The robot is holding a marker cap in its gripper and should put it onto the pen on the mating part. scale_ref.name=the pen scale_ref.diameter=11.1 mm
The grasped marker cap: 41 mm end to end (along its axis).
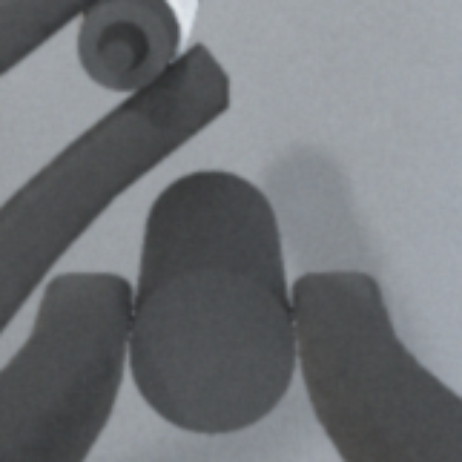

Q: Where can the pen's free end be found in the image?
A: (117, 56)

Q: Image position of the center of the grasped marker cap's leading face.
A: (211, 235)

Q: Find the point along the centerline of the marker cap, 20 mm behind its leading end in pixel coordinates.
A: (211, 285)

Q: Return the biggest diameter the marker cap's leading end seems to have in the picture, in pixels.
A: 134

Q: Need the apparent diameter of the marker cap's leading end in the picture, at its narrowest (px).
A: 131

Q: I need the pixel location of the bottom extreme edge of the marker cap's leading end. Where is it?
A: (211, 301)

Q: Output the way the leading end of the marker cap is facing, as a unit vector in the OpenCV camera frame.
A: [0.01, -0.08, 1.00]

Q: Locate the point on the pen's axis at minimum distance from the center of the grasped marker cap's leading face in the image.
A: (117, 57)

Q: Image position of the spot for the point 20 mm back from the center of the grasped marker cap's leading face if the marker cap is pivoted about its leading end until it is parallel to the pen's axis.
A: (203, 290)

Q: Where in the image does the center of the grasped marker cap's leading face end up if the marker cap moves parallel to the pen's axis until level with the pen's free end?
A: (211, 234)

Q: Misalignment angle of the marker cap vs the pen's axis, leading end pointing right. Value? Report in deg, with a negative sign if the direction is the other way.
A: -2.3

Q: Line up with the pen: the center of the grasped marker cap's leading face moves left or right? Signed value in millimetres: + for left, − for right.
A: 9.8

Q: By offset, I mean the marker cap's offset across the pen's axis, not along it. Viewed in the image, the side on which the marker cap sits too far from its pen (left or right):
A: Right

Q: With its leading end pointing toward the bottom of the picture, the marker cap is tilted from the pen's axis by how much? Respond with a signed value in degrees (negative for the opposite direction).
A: 1.2

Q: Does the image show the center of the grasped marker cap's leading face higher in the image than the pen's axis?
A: No

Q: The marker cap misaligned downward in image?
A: Yes
